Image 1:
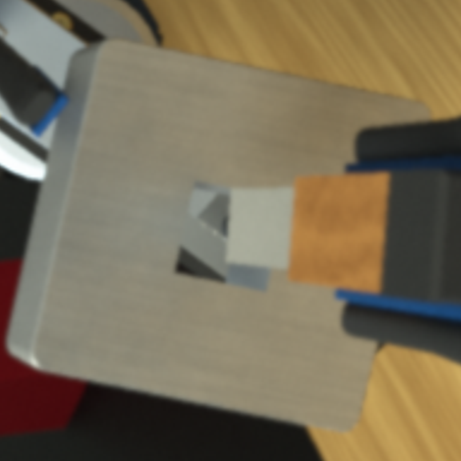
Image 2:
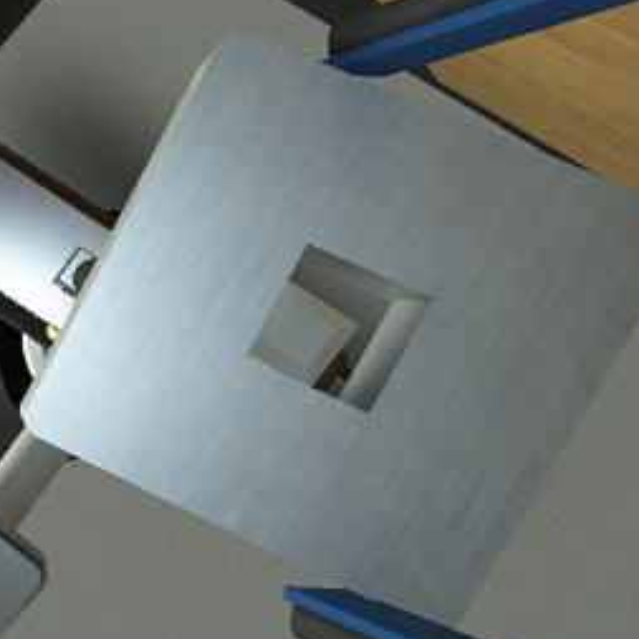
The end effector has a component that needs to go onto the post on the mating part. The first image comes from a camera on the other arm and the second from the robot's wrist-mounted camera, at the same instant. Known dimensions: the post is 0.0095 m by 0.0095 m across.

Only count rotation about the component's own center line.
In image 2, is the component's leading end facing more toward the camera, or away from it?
Away

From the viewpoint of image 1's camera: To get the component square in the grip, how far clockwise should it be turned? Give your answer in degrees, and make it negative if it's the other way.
23.7

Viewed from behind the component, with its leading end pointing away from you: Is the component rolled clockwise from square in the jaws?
Yes

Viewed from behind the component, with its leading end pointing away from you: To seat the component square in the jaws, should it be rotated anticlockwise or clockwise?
Anticlockwise

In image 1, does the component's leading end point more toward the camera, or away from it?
Toward
